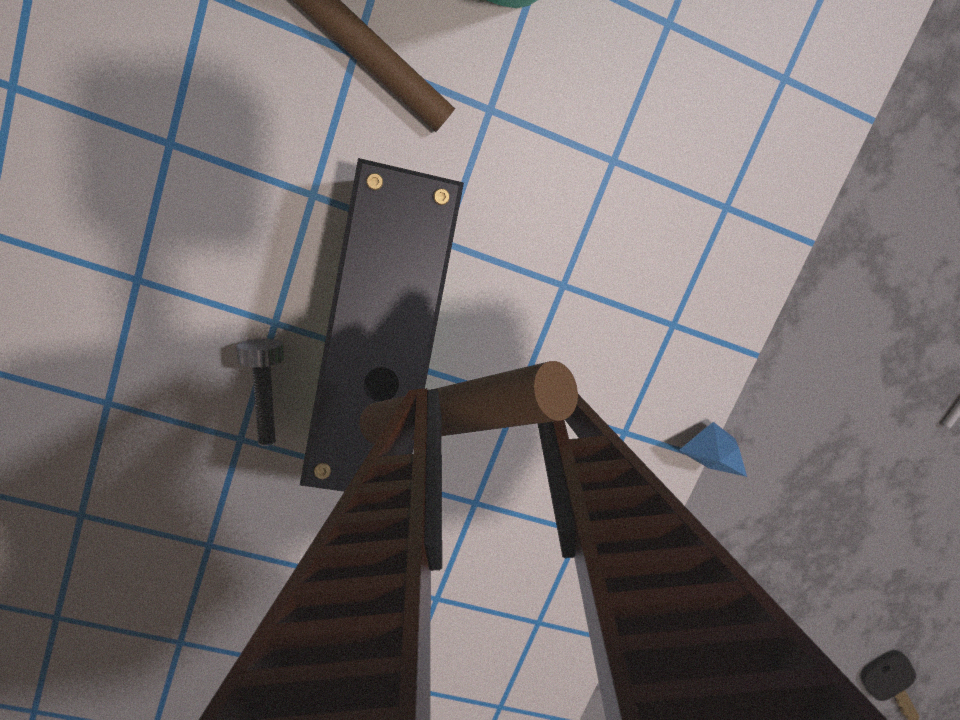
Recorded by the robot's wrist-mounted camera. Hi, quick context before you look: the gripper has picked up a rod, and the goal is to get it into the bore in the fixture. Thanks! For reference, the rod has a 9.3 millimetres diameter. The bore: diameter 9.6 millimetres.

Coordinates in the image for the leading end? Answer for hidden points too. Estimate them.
(378, 423)

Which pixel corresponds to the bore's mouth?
(381, 384)

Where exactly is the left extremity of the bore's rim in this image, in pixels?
(363, 384)

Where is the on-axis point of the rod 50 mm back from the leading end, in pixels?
(527, 395)

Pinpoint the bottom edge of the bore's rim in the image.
(381, 401)

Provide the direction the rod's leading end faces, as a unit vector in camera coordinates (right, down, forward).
[-0.61, 0.17, 0.78]

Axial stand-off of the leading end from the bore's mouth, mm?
Unclear from nearly end-on: probably 31 to 50 mm. A look from the side would help.

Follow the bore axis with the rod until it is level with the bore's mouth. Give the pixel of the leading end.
(377, 399)

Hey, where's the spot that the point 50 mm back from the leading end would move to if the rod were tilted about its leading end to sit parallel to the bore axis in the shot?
(382, 489)

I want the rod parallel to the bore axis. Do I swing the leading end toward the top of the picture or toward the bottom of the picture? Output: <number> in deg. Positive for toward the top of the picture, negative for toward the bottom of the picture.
14.1

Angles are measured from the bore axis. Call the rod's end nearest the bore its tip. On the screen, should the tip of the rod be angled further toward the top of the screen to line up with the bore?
Yes

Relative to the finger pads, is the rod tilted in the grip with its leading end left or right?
Left

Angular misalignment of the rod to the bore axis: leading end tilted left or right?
Left

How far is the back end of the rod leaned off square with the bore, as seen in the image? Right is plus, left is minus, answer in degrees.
28.3°

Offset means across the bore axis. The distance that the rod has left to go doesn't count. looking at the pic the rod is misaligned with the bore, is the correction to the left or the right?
to the right

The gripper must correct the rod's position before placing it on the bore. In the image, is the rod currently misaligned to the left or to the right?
To the left

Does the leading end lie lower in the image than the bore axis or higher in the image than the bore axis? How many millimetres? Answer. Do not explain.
Lower, 4.0 mm
